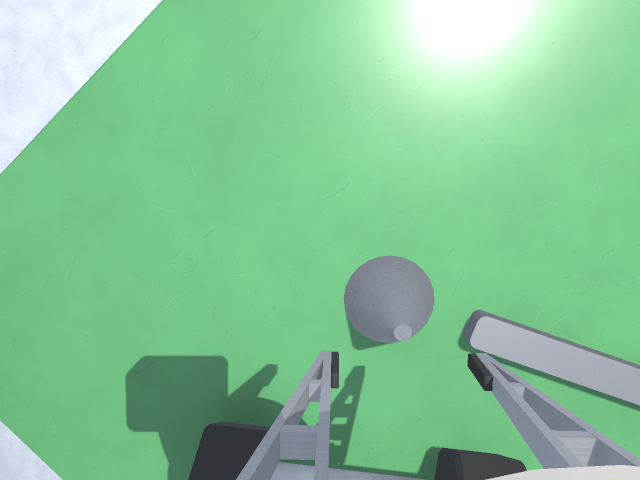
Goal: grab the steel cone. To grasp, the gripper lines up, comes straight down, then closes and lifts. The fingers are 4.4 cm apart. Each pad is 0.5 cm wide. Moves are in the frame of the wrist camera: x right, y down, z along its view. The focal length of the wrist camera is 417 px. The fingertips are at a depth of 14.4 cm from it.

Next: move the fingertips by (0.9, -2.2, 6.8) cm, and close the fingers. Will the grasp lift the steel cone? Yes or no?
No

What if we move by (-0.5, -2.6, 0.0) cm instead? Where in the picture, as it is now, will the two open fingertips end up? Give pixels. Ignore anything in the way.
(322, 283) and (451, 284)

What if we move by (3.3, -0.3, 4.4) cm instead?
(406, 322) and (504, 323)

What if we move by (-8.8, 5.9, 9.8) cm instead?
(180, 411) and (255, 412)

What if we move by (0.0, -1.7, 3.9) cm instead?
(334, 294) and (435, 295)

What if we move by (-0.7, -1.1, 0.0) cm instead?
(319, 326) and (448, 327)

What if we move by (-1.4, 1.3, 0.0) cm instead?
(299, 394) and (427, 396)
